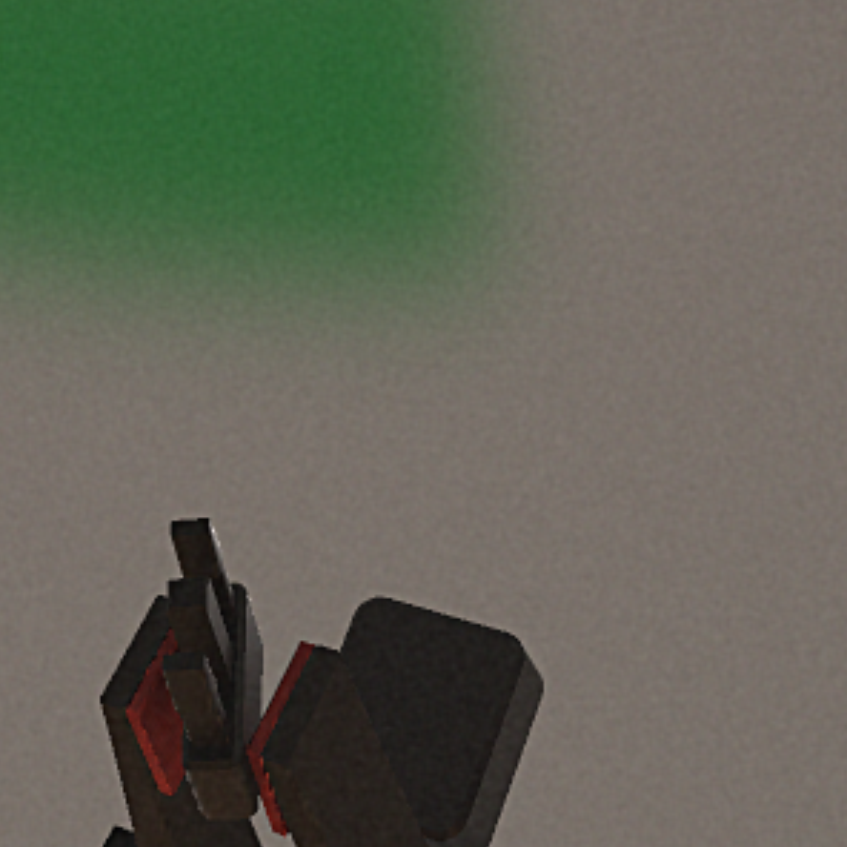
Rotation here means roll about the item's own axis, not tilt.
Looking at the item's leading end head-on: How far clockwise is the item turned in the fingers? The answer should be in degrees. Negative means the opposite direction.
-24

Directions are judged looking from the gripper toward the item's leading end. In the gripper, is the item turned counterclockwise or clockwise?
Clockwise

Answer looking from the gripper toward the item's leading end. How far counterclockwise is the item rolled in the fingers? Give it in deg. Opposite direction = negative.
-24

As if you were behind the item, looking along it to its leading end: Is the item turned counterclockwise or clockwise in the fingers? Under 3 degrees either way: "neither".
Clockwise
